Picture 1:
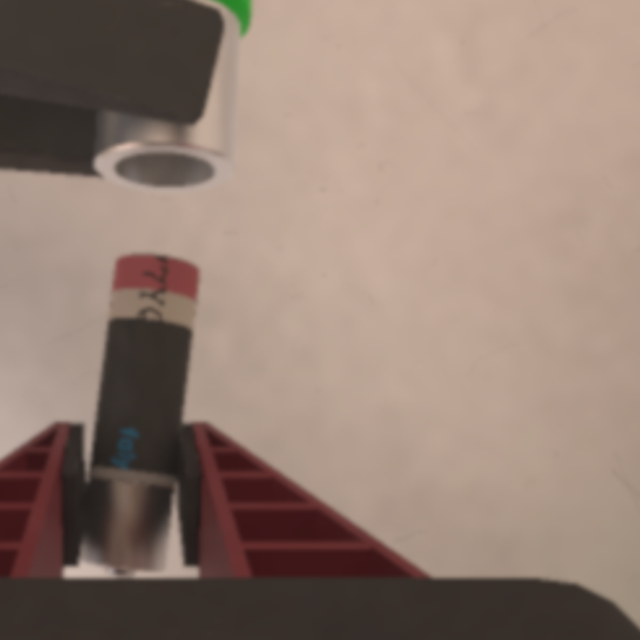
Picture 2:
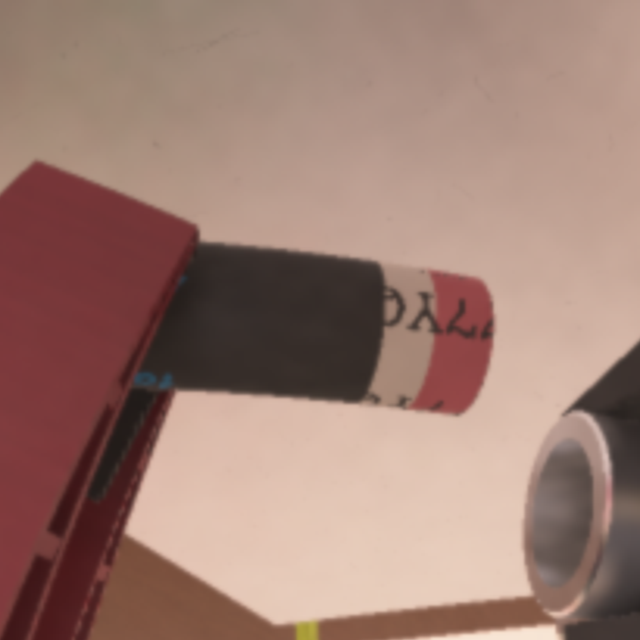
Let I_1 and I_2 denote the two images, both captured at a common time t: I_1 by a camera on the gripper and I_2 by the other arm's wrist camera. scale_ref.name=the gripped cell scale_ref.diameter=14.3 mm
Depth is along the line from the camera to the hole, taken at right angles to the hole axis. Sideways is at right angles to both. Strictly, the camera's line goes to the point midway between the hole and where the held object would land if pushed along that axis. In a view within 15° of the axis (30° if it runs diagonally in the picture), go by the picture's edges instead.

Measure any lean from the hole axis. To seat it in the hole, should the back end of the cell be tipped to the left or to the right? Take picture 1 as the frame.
right
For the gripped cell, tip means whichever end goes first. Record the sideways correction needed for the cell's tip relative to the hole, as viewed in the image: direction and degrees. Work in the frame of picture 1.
Left, 4°
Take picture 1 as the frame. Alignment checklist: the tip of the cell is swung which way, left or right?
right
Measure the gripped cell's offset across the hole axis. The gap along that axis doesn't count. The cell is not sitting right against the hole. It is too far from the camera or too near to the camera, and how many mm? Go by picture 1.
Too far from the camera, by 15.9 mm.
